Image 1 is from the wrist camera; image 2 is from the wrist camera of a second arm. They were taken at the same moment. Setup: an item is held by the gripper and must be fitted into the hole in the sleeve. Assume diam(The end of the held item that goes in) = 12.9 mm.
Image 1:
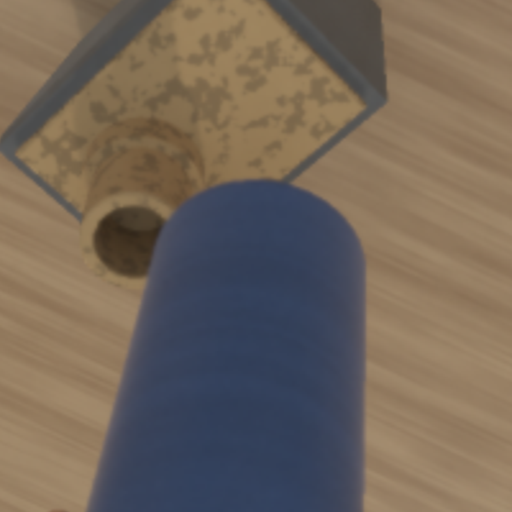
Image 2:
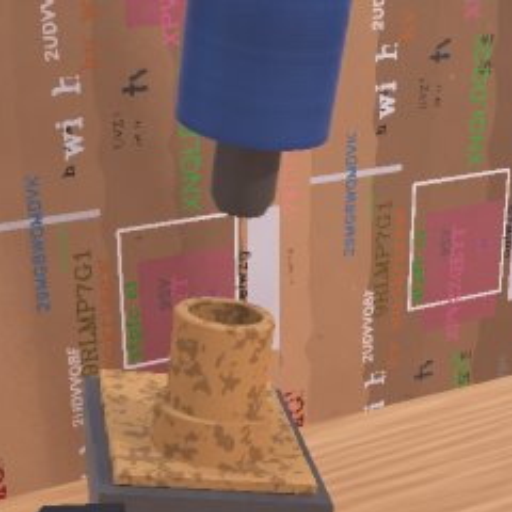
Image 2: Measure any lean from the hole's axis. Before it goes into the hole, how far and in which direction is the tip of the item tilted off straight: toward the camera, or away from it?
7° away from the camera
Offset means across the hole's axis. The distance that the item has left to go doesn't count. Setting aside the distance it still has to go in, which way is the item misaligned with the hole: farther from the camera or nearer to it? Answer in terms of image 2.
Farther
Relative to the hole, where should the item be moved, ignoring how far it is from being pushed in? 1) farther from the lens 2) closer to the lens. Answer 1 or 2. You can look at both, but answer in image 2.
2
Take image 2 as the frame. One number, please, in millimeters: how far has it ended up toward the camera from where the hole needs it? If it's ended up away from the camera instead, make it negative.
-25.9 mm
